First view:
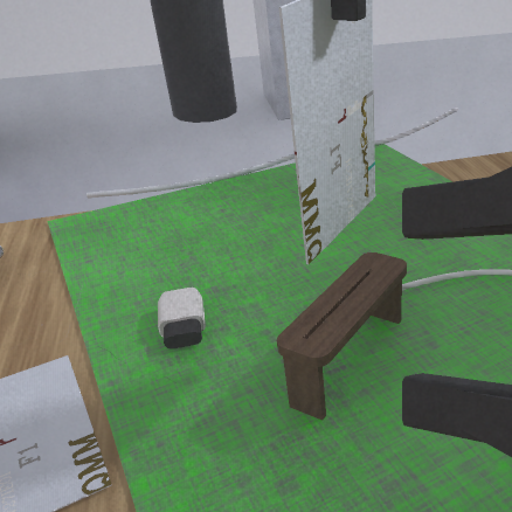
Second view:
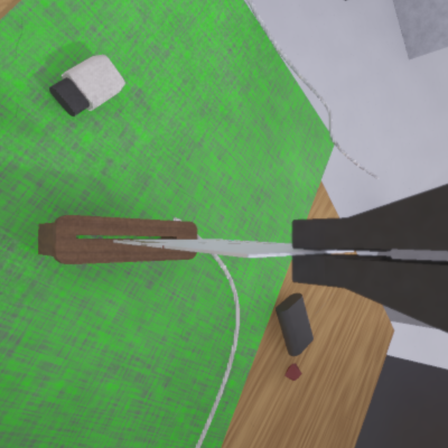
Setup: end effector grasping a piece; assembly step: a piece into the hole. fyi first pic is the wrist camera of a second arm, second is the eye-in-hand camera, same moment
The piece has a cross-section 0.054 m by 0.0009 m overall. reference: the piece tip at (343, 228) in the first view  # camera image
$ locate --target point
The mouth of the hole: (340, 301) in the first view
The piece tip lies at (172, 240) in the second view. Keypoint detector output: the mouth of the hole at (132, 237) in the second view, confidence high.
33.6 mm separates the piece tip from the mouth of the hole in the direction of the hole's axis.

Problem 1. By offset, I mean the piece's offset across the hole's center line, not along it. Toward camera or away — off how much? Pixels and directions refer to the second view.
3.0 mm away from the camera.
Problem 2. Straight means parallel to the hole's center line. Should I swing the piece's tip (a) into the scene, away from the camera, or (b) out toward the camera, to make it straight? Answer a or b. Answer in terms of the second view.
b
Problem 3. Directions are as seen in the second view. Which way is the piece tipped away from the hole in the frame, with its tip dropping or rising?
rising
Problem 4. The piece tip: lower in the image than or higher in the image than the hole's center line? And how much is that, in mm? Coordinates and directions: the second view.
lower, 1.3 mm
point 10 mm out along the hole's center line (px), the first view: (339, 281)
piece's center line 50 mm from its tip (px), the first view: (336, 103)
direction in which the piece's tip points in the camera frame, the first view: [0.03, 0.79, 0.61]
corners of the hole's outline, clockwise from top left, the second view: (78, 235), (175, 236), (175, 239), (78, 238)
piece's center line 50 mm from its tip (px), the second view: (240, 246)
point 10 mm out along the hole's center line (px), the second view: (141, 237)
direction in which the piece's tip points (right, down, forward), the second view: [-0.69, -0.03, 0.72]
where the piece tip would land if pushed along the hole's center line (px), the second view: (137, 239)
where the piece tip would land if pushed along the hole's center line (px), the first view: (347, 298)
